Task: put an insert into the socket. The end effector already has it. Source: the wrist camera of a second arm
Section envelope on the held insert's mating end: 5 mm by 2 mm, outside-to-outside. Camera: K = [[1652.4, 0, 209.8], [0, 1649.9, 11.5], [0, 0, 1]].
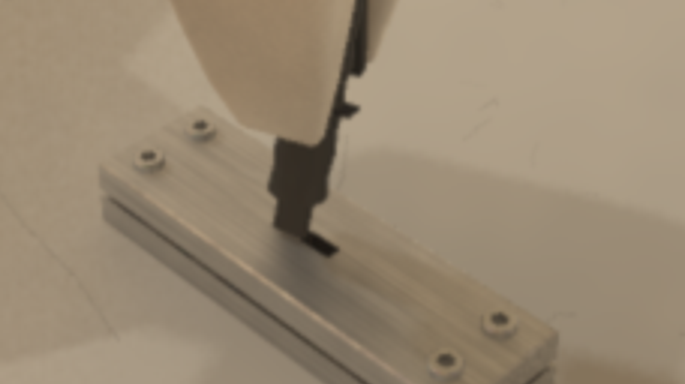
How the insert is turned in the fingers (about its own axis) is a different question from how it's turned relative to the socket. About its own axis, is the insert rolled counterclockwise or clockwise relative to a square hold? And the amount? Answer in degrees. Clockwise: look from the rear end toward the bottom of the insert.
Can't tell exactly from this view: somewhere between 13 degrees clockwise and 15 degrees counterclockwise. I'd look again from closer, or from another side.
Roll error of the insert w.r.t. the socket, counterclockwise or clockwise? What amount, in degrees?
Unclear from this view: probably between 13 degrees counterclockwise and 41 degrees counterclockwise. A closer look or another angle would help.
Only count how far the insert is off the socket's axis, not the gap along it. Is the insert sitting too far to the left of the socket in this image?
Yes
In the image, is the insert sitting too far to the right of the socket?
No
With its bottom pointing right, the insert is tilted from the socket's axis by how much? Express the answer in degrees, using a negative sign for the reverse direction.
-10
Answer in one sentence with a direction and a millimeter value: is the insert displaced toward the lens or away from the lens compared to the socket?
It is displaced 2.1 mm away from the lens.
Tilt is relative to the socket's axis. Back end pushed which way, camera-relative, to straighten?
Toward the camera.
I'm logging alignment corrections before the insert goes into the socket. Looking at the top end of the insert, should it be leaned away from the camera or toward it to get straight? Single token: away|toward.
toward
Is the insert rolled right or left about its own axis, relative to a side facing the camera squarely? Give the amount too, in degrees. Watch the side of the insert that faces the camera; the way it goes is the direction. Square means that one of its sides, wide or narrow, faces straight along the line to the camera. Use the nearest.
Can't tell exactly from this view: probably between 41 degrees left and 13 degrees left. A closer look or another angle would help.
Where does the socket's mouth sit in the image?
(319, 244)
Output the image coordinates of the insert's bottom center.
(290, 230)
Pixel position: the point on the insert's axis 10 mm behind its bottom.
(302, 164)
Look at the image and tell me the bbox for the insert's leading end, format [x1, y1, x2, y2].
[272, 222, 308, 239]
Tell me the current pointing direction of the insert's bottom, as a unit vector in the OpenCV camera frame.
[-0.14, 0.92, 0.37]
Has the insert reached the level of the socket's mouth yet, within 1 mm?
yes
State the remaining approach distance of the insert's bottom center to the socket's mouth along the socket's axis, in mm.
0.5 mm
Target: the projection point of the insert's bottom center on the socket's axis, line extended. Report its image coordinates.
(319, 241)
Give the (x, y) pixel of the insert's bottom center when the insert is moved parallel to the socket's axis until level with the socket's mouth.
(290, 233)
